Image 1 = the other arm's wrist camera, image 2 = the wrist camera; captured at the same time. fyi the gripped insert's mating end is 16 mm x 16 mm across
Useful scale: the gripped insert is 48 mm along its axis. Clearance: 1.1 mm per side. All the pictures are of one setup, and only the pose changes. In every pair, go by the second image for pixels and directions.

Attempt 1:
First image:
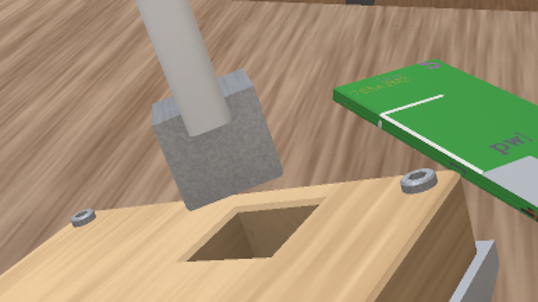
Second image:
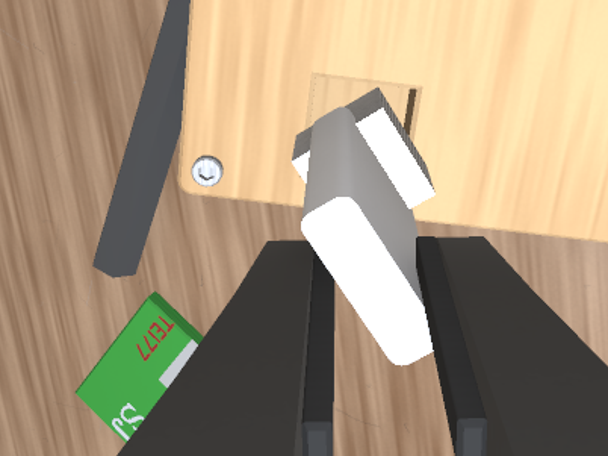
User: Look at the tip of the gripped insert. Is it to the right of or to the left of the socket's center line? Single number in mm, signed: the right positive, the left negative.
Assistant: 0.1
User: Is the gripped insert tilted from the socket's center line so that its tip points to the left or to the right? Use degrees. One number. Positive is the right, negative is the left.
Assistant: 0
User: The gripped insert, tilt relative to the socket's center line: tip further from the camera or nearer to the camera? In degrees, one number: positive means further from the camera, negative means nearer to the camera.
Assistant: 0
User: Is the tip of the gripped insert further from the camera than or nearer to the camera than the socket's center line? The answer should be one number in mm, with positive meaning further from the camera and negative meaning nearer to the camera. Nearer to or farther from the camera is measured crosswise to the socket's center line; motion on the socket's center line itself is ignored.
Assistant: 0.0
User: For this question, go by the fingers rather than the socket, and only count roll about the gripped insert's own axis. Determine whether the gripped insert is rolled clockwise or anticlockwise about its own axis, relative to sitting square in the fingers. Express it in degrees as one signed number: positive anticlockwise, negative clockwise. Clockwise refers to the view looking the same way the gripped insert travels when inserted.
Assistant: 30
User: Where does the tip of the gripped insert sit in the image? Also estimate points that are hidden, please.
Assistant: (361, 148)
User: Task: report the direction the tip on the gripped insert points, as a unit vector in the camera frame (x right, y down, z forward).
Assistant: [-0.01, -0.29, 0.96]
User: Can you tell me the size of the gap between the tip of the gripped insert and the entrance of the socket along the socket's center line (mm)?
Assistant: 9.4 mm

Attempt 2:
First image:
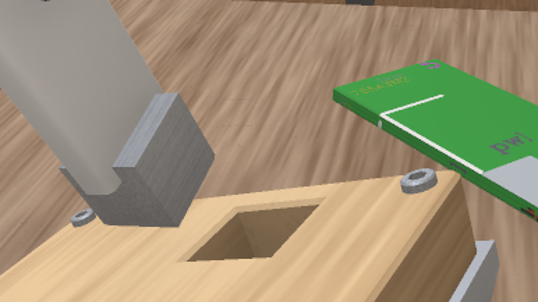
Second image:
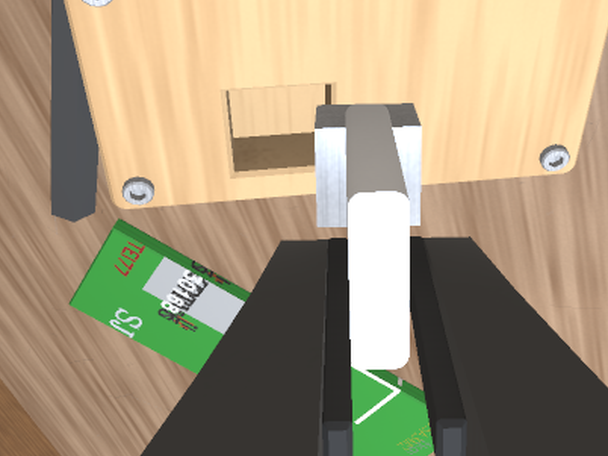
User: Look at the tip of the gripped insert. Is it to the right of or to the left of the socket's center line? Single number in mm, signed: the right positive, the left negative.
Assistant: 14.0
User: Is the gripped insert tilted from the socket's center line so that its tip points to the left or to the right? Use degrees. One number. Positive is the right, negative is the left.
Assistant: 4
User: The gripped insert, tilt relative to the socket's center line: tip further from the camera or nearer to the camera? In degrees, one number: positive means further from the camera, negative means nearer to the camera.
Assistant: 21
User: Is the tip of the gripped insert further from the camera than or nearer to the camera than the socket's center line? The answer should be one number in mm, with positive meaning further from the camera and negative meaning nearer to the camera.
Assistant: -0.8
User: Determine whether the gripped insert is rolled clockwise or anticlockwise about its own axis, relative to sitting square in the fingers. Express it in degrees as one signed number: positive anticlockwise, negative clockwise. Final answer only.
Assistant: 0
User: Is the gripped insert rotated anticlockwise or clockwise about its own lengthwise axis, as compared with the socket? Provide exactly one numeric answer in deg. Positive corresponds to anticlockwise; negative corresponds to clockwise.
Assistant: 0
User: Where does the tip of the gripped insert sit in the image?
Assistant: (365, 148)
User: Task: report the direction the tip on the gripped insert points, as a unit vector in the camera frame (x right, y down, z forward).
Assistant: [-0.01, -0.29, 0.96]
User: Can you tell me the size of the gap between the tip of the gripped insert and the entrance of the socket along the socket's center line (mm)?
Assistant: 9.7 mm
